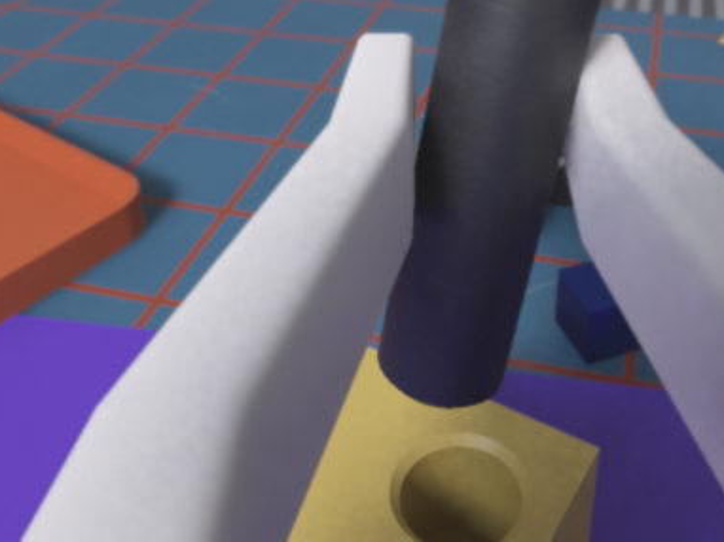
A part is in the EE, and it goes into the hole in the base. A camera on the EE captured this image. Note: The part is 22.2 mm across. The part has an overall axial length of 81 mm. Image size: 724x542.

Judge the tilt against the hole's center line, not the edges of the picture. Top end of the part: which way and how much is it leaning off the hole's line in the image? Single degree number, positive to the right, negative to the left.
10.7°
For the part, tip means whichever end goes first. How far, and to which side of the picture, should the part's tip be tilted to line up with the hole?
10.7° to the right
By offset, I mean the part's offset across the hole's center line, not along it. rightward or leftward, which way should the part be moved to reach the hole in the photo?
rightward
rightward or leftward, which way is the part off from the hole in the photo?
leftward
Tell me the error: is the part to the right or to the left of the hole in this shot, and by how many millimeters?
To the left, 4.1 millimeters
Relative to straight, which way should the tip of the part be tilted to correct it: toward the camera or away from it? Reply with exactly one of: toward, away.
away
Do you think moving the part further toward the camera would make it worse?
No
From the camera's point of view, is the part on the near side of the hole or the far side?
The far side.
